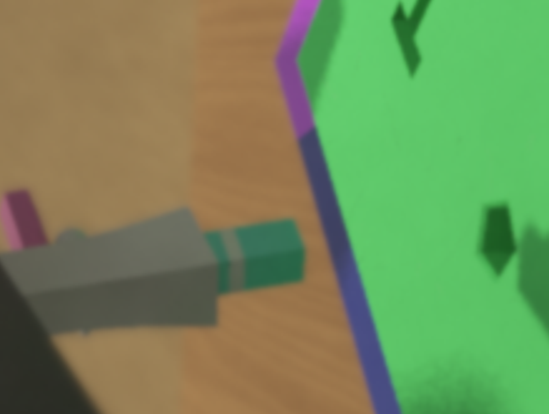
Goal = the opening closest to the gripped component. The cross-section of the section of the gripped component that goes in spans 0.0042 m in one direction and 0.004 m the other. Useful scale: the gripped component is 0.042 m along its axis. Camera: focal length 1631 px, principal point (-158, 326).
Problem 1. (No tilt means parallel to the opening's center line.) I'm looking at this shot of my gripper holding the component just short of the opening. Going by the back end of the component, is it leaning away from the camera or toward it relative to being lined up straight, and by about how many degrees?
Away from the camera, 3.6°
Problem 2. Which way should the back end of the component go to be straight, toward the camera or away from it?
Toward the camera, by 3.6°.
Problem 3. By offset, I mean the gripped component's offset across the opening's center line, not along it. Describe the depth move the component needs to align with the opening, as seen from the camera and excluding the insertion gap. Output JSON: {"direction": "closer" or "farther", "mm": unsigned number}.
{"direction": "closer", "mm": 2.0}
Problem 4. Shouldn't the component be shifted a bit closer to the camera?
Yes
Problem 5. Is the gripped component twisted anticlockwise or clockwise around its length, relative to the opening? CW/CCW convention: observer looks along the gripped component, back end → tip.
Anticlockwise
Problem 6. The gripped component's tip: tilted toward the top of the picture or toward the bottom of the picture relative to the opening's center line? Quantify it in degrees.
Up, 9.2 deg
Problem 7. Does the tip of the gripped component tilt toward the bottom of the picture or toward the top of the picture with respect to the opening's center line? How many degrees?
Up, 9.2 deg
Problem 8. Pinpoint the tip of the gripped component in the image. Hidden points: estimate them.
(296, 249)
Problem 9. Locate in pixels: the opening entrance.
(495, 238)
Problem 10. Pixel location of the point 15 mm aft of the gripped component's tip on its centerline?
(67, 287)
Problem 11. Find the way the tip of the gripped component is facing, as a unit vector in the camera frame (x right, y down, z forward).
[0.99, -0.16, 0.00]
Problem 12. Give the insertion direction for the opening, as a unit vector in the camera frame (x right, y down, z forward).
[1.00, -0.01, 0.07]
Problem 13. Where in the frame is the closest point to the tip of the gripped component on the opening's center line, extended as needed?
(307, 238)
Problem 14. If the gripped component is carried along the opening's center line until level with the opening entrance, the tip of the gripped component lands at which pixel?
(480, 249)
